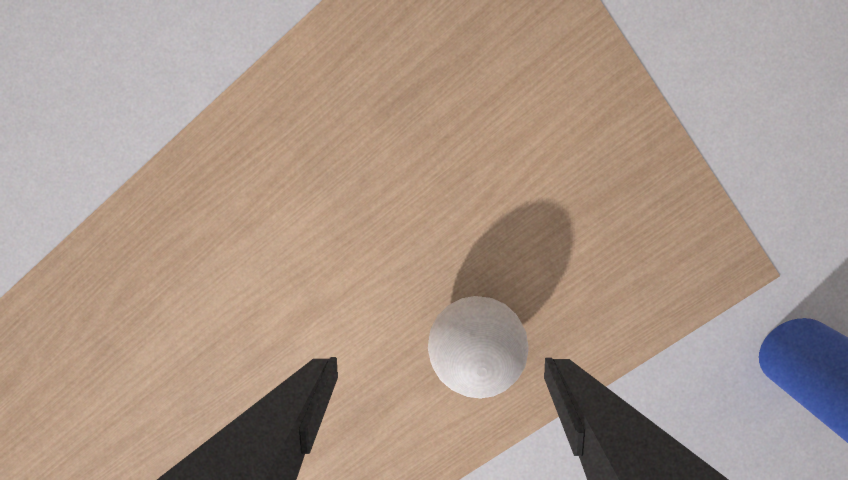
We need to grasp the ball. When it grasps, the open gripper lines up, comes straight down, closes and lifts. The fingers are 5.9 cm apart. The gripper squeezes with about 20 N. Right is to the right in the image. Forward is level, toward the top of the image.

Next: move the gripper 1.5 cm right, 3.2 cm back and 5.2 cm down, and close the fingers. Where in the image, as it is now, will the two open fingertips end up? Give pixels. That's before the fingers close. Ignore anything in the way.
(403, 371) and (549, 372)

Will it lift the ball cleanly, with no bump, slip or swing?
No.

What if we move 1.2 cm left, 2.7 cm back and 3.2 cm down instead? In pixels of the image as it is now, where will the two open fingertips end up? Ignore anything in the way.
(325, 388) and (487, 389)

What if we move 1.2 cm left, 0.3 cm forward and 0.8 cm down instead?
(303, 344) and (499, 344)

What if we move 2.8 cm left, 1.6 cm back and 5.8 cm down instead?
(300, 328) and (443, 328)

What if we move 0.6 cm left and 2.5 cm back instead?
(320, 440) and (516, 441)
